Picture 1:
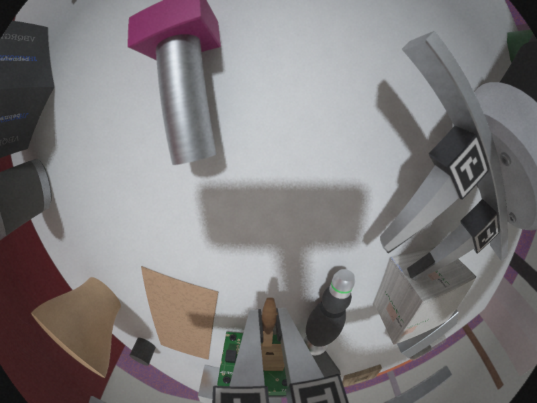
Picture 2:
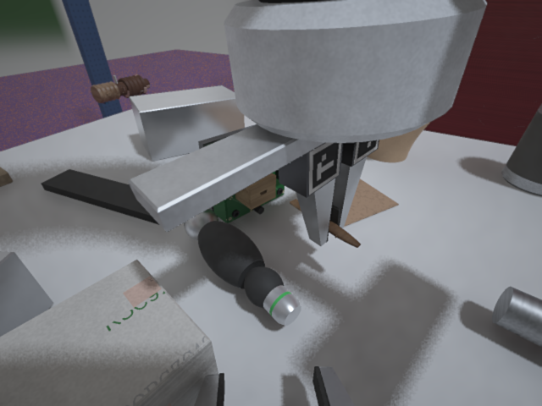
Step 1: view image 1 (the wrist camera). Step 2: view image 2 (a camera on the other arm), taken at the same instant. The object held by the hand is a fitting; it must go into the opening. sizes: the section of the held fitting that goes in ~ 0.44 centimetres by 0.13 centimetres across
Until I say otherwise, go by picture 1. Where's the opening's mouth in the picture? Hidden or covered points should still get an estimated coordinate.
(269, 353)
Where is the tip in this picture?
(267, 345)
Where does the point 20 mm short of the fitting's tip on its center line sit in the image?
(268, 324)
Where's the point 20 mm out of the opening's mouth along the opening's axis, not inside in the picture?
(271, 338)
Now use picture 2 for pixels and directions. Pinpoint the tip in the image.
(292, 201)
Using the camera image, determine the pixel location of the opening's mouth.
(263, 192)
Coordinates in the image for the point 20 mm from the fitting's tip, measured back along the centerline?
(325, 223)
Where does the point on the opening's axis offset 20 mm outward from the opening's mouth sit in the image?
(291, 210)
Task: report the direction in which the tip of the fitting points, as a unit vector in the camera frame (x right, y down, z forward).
[-0.67, -0.48, 0.57]
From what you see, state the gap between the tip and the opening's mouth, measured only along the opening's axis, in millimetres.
18.5
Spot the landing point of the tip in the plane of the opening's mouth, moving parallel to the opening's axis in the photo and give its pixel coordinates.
(266, 185)
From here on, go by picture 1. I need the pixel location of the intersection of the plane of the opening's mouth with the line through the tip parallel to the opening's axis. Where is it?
(266, 358)
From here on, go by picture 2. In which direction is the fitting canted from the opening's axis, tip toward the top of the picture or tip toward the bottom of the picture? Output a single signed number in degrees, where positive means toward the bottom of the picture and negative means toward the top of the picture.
-2
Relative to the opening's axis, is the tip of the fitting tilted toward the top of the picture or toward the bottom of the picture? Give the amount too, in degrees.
2° up
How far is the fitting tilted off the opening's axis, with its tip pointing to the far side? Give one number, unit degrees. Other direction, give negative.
-1
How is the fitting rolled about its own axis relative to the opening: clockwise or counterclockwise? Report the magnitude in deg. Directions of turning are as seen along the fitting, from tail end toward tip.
Unclear from this view: probably between 20° clockwise and 13° counterclockwise. I'd look again from closer, or from another side.
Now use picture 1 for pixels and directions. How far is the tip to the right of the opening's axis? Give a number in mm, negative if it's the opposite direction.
-1.7
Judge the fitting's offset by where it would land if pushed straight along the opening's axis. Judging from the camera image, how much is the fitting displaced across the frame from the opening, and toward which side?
1.7 mm toward the left
